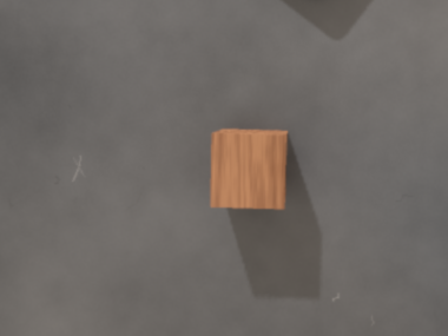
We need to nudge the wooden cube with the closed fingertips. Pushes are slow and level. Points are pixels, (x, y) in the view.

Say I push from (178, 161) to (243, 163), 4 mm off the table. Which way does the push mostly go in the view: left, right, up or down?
right

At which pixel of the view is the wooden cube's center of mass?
(251, 166)

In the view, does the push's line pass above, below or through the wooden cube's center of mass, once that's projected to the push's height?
Through it

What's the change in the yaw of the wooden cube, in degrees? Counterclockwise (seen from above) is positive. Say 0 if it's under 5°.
0
